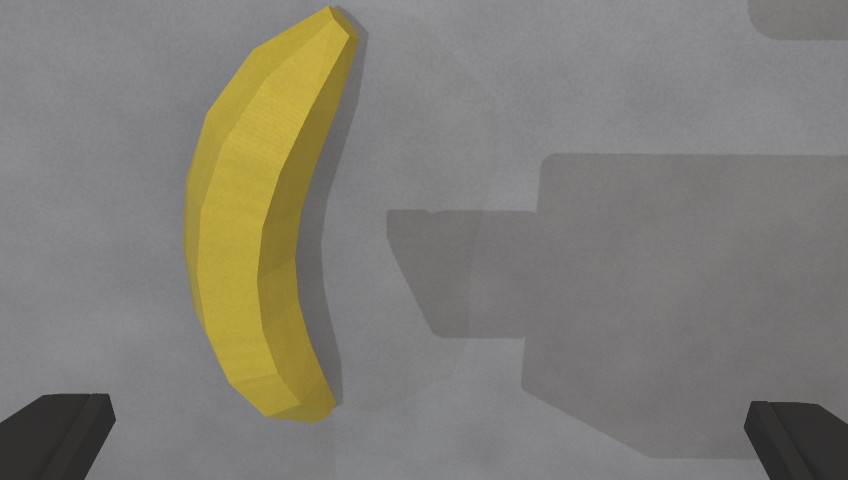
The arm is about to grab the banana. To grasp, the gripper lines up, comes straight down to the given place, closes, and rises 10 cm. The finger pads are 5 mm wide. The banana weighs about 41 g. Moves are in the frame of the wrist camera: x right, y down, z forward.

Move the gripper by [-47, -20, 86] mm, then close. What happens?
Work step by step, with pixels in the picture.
Open fingertips: [70, 246] and [403, 249]
Their height above the table: 9 mm
Way in: clear.
The fingers overlap it by 15 mm from their tips.
Width at the pads: 27 mm
Once gripped, the pads press on it about 5° from head-on.
Weight: about 41 g
Center of mass: [260, 252], 5 mm horizontally from the middle of where it's gripped
The pads can hold that.
Answer: It's held firmly, and lifts cleanly.
